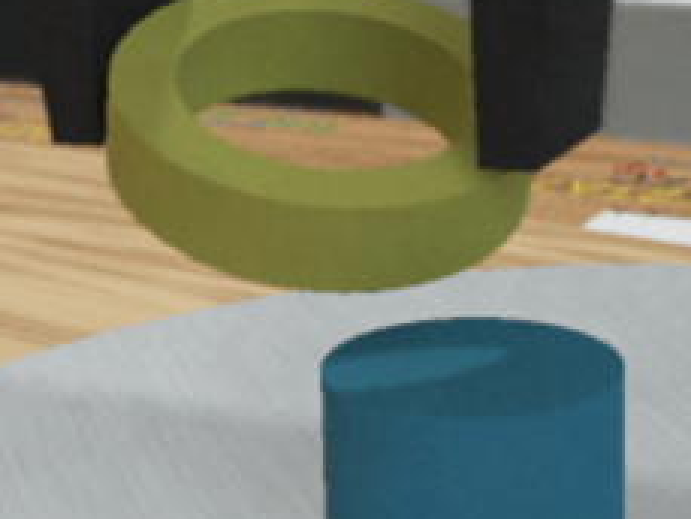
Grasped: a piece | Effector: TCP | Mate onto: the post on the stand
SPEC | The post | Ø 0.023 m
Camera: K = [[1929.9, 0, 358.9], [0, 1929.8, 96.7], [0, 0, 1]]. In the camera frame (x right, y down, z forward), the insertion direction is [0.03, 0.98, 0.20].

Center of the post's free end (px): (471, 363)
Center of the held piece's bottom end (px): (319, 166)
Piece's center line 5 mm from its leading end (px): (324, 114)
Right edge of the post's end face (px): (623, 360)
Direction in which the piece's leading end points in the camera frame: [-0.10, 0.85, 0.51]
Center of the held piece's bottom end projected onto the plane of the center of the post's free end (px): (323, 316)
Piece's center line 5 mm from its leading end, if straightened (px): (317, 106)

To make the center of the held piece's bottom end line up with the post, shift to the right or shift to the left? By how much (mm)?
12 mm right

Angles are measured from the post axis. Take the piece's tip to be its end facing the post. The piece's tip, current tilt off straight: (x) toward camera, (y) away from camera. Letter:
y

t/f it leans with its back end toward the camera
true

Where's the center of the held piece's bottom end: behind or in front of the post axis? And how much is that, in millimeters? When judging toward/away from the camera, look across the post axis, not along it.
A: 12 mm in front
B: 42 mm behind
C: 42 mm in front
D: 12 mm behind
D

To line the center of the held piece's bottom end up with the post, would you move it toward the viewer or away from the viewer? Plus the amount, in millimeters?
12 mm toward
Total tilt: 21°
